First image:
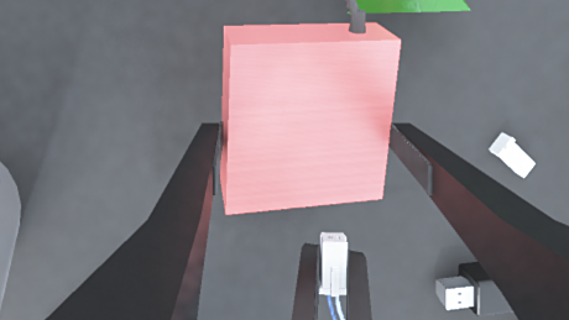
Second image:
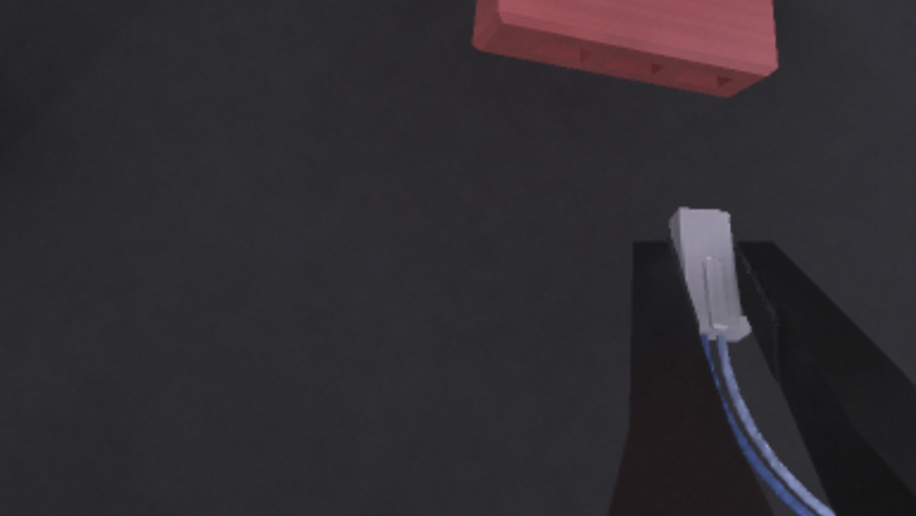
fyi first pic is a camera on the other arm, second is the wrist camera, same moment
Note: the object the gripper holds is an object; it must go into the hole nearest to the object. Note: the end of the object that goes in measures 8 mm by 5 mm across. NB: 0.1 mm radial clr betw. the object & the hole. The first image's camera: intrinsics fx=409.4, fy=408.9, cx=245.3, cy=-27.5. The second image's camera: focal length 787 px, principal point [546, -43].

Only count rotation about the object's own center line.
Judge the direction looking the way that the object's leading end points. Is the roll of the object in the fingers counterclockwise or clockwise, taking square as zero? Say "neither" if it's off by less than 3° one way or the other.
Clockwise
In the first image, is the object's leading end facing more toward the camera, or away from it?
Toward
